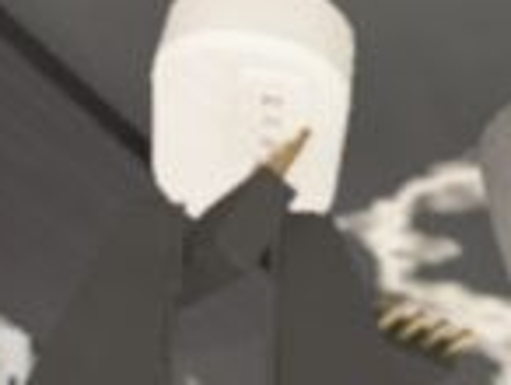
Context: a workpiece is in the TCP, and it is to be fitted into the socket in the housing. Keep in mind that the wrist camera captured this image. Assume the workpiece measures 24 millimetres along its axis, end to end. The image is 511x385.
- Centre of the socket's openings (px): (269, 134)
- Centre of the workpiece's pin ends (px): (283, 149)
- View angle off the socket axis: 53.6°
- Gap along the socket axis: 1.7 mm
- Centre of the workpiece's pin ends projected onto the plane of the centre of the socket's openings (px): (284, 139)
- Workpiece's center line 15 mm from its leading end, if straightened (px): (269, 240)
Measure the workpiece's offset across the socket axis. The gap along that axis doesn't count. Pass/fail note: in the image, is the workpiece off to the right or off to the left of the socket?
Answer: Off to the right
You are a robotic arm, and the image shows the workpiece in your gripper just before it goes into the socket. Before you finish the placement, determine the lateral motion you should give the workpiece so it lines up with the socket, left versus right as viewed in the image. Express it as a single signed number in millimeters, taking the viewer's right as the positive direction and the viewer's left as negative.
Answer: -2.3 mm
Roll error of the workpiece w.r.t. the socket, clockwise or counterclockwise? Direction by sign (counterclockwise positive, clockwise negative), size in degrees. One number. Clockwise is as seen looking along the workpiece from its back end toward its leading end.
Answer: -26.3
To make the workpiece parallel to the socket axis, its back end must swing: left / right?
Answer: Right
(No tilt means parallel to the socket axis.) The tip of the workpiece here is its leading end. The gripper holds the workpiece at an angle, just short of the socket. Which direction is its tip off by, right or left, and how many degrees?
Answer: Right, 21.2 degrees
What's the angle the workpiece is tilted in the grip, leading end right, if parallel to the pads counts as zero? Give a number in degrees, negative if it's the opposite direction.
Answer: 27.6
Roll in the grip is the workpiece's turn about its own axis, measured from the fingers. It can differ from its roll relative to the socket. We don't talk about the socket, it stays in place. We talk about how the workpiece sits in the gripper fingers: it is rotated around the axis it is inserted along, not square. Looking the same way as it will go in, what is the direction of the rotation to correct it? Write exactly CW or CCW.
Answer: CCW
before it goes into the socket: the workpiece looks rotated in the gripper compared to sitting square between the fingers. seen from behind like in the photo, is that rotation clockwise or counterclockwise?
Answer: clockwise
